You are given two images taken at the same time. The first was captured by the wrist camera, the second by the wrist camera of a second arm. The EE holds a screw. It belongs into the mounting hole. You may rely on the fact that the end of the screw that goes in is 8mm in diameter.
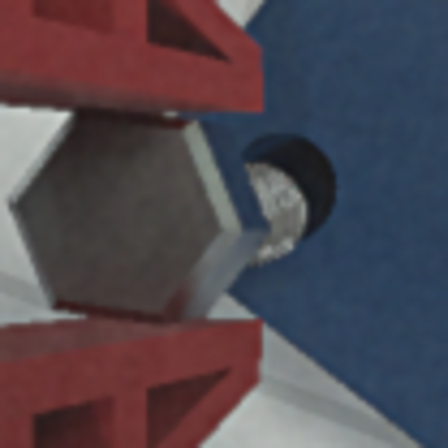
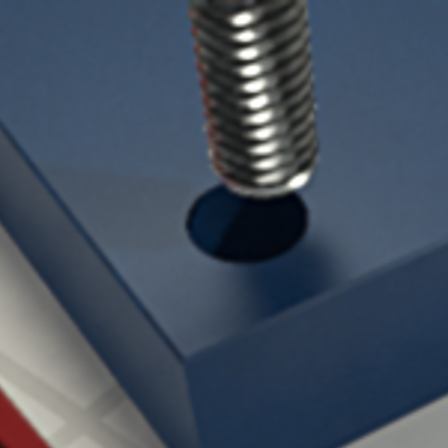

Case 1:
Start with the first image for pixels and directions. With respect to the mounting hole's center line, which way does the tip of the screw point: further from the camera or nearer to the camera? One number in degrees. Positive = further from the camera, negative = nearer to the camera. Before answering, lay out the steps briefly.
If it were straight, the screw would be seen about 18° from end-on
It's seen about 16° from end-on
Its back end leans 18 - 16 = 2° nearer to the camera, so its tip points further from the camera
Final answer: +2

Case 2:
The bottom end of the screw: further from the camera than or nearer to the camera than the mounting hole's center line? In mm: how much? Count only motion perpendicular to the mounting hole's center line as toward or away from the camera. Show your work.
The first image: tip at (257, 214), mounting hole at (282, 188)
The second image: tip at (265, 162), mounting hole at (247, 220)
Let g be the gap along the axis, d the offset away from the first image's camera, and s the offset downward in the first image
s ≈ 2.2 mm
In the first image it looks 1.8 mm out along the axis: 0.29 g + 0.96 d - 0.03 s = 1.8
In the second image it looks 3.8 mm out along the axis: 0.74 g - 0.58 d - 0.34 s = 3.8
Solving: g = 6.2 mm, d = 0.1 mm
Final answer: further, 0.1 mm

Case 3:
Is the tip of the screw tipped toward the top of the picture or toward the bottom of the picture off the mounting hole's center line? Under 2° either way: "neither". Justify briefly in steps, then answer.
Tip at (257, 214)
20 mm back along its center line: (172, 214)
If it were straight, that would be at (161, 214)
The difference has a component of 0.5 px toward the bottom of the picture
At about 15.24 px/mm, that's 0.5 / 15.24 = 0.0 mm
Its back end leans asin(0.0 / 20) = 0° that way
Final answer: neither

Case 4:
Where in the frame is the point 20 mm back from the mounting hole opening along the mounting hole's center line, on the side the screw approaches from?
(197, 183)

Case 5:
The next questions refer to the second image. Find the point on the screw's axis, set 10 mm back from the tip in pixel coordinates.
(251, 40)

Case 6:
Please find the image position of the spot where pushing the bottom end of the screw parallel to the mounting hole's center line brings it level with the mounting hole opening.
(273, 227)

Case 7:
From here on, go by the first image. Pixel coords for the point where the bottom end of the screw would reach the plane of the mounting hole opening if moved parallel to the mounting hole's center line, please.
(280, 214)

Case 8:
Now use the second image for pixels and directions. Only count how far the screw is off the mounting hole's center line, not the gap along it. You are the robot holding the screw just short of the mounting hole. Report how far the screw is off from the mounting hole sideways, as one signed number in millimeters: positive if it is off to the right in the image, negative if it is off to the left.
+1.8 mm
